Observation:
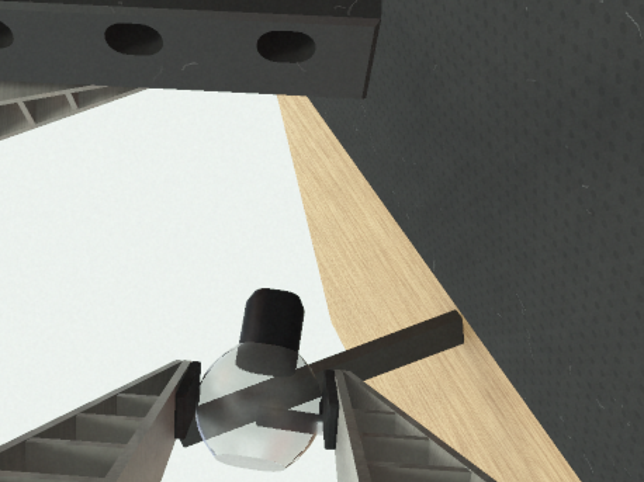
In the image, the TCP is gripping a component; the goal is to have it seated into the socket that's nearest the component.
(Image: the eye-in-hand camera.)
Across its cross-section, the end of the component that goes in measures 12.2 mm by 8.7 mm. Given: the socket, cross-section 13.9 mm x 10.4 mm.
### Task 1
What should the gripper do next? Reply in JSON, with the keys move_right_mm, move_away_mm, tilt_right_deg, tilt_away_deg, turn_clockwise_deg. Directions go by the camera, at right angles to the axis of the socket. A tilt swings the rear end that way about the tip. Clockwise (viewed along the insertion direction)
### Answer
{"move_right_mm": -1.9, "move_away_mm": 1.5, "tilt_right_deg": 5, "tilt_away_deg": 0, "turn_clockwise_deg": 0}

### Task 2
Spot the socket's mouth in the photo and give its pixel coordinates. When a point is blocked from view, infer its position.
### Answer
[286, 47]

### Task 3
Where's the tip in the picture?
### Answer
[277, 296]

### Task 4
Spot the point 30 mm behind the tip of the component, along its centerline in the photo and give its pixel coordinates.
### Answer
[254, 436]

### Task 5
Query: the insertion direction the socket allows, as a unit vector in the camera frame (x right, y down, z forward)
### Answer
[0.08, -0.94, 0.33]

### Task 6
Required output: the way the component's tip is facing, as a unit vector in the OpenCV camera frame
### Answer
[0.16, -0.93, 0.32]

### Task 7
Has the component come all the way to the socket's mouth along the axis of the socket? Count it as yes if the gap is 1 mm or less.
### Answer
no

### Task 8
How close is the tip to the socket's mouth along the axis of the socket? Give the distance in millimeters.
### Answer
64.4 mm

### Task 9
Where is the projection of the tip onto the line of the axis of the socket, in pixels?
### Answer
[267, 298]

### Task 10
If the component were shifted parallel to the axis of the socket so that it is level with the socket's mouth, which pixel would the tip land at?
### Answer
[294, 43]
